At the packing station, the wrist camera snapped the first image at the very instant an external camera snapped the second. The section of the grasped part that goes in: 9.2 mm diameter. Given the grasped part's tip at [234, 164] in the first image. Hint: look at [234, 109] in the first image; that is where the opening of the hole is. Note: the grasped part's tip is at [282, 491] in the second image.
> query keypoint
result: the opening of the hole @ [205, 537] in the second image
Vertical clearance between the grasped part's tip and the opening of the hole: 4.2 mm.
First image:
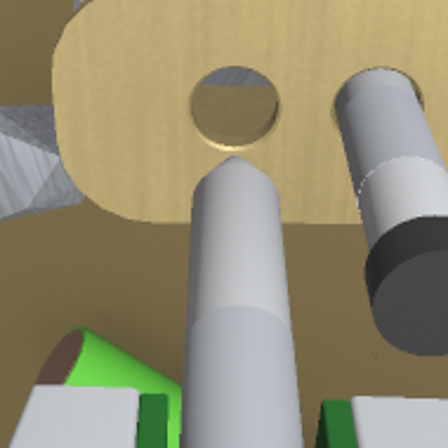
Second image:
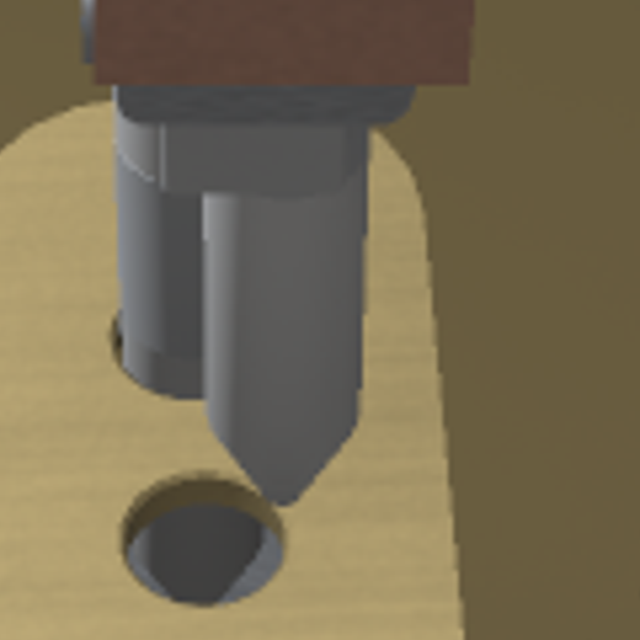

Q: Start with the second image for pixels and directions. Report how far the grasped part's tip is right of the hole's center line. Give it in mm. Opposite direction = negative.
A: 4.7

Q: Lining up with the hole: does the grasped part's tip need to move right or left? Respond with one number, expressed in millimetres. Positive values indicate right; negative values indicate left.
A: -4.7
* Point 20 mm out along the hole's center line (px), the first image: [238, 202]
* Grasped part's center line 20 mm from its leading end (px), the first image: [237, 267]
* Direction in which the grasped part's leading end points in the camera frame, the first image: [-0.01, -0.53, 0.85]
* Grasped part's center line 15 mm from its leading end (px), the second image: [284, 333]
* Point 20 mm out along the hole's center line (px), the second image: [202, 327]
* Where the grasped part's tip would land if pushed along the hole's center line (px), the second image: [281, 533]
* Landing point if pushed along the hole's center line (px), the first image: [234, 146]
